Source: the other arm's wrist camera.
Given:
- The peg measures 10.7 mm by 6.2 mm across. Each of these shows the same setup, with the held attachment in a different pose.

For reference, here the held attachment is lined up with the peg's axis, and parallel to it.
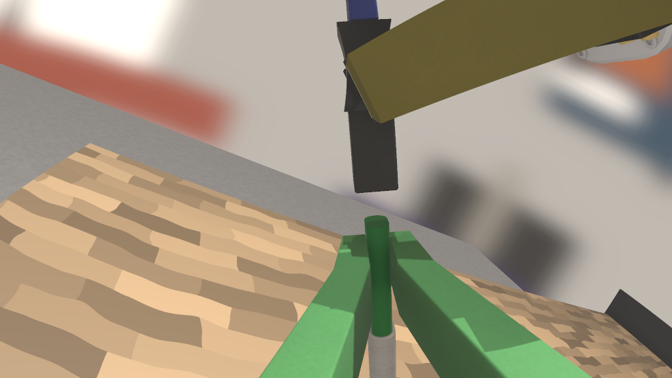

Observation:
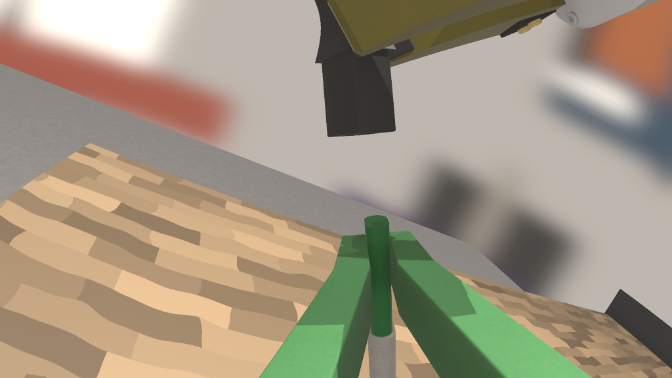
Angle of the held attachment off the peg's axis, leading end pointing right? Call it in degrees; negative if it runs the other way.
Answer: 0.2

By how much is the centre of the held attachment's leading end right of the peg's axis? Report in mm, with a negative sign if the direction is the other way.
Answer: -2.5

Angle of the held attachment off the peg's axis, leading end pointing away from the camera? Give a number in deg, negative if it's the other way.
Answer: -5.6

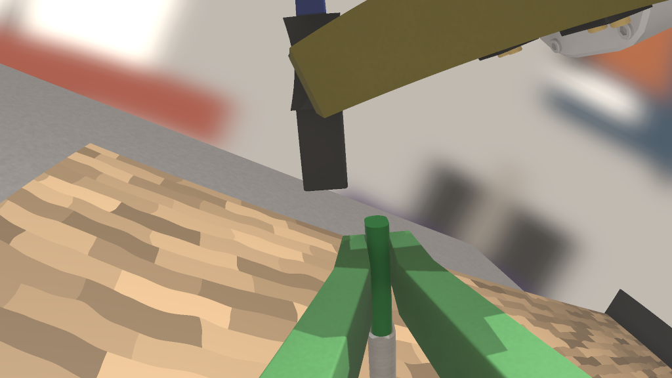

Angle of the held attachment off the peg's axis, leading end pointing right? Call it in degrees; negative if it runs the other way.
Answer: -0.7

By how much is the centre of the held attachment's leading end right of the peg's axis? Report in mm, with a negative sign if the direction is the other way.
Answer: -12.1

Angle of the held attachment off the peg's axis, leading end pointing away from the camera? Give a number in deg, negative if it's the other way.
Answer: 5.1

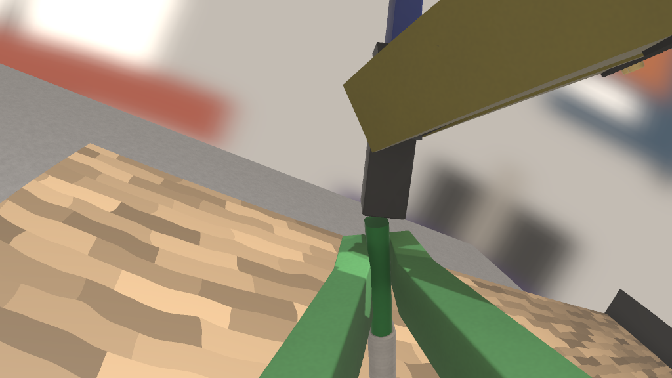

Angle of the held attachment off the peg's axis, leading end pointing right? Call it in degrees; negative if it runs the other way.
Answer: -10.4

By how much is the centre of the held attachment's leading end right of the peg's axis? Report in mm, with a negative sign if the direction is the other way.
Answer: 1.5

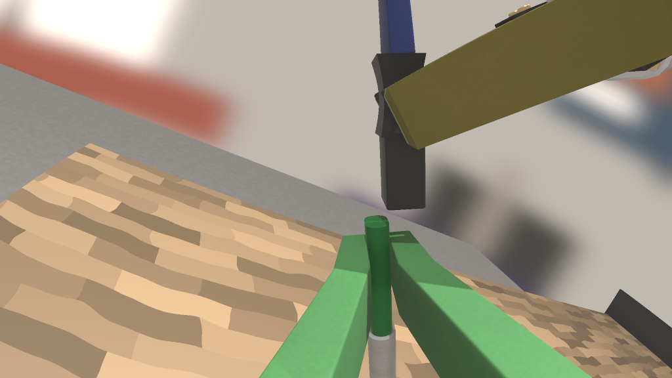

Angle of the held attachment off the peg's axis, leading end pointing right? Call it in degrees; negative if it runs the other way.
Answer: -1.4

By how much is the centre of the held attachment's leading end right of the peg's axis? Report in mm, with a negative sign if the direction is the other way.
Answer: 7.3

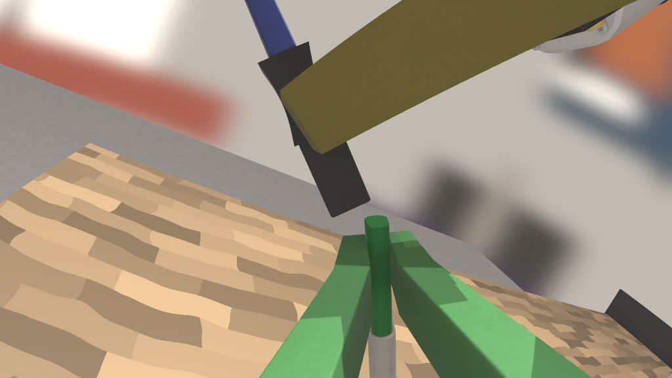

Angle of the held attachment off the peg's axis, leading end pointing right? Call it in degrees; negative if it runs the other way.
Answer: 18.3

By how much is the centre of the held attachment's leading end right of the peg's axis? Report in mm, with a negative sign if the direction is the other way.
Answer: -7.4

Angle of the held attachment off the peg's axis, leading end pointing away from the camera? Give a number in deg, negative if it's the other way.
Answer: 2.0

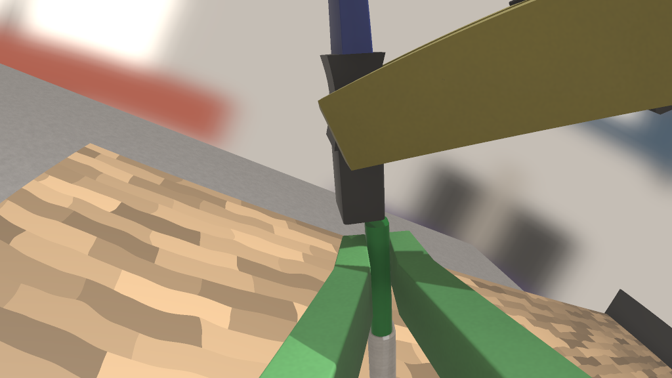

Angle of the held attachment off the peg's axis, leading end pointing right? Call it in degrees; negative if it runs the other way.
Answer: -1.2

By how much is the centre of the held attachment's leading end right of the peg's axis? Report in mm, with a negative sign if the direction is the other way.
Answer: -4.3

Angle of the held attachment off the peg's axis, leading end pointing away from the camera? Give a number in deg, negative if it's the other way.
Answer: 9.8
